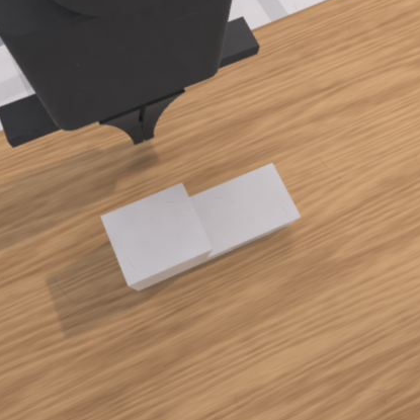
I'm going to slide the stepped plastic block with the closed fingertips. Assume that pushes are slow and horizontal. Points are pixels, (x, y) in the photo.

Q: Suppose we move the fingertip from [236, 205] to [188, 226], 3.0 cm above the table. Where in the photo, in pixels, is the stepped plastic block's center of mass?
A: [186, 231]

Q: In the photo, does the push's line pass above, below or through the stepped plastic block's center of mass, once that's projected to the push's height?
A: Through it

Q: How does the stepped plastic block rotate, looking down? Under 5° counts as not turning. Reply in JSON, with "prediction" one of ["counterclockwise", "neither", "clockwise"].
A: {"prediction": "neither"}
